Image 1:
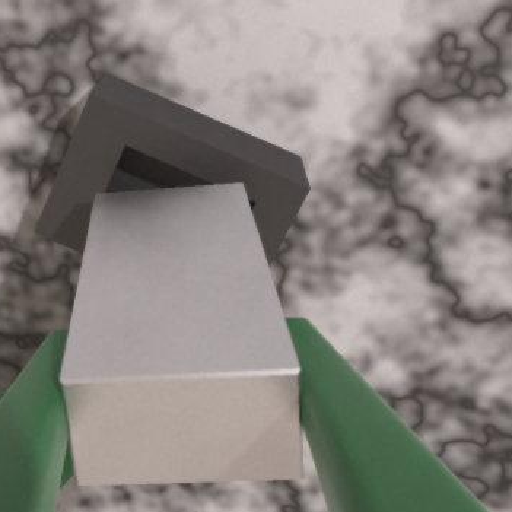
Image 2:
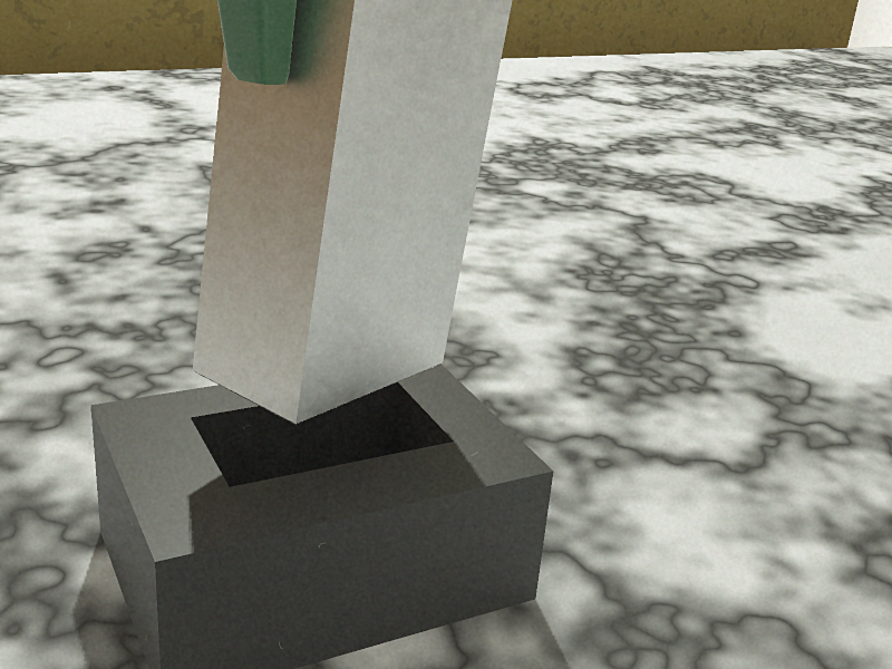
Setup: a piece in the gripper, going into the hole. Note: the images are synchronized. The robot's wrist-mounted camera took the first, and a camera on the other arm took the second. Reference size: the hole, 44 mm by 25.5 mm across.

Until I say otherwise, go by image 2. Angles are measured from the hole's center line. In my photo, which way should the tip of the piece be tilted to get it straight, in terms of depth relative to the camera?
Away from the camera

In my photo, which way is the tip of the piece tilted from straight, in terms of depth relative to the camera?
Toward the camera

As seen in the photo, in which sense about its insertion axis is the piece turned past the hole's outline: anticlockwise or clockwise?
anticlockwise

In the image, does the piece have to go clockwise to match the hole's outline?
Yes.

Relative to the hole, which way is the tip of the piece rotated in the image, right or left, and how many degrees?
Left, 6 degrees

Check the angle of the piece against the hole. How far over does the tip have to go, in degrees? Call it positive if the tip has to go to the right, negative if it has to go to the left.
+6°
